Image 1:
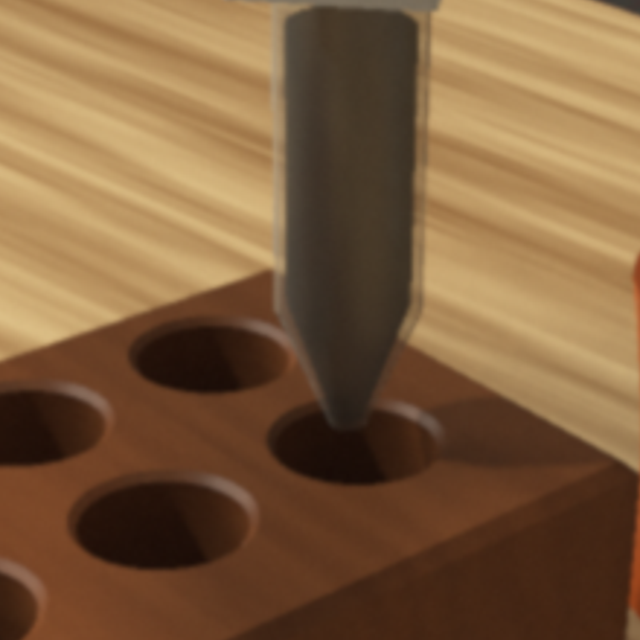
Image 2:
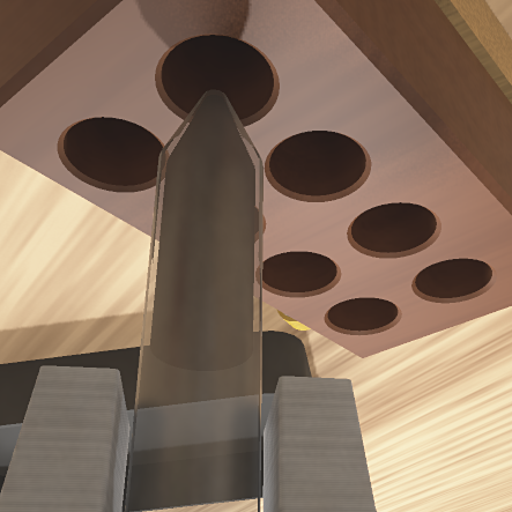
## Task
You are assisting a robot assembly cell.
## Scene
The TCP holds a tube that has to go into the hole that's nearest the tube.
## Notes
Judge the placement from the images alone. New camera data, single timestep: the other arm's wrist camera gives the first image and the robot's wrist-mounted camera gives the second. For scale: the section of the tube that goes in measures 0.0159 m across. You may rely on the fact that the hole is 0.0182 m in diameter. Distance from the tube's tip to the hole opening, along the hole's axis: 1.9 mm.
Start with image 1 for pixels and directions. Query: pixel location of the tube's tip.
[347, 422]
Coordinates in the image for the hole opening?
[356, 439]
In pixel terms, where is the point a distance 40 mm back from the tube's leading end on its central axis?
[351, 75]
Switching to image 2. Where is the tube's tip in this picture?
[214, 98]
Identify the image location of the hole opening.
[217, 85]
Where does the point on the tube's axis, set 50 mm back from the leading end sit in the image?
[200, 382]
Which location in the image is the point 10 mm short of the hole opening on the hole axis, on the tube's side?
[215, 132]
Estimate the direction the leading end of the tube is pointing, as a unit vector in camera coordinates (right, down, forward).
[-0.02, -0.88, 0.47]
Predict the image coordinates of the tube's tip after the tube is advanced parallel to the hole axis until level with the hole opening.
[215, 90]
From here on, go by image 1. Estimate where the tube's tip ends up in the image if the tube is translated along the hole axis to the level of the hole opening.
[347, 437]
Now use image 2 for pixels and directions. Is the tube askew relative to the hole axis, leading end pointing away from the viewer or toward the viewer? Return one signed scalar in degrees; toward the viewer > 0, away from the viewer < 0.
0
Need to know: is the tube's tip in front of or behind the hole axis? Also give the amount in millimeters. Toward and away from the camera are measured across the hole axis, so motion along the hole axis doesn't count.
Behind, 1.0 mm
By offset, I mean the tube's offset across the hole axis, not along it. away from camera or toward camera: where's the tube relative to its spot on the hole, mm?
away from camera, 1.0 mm
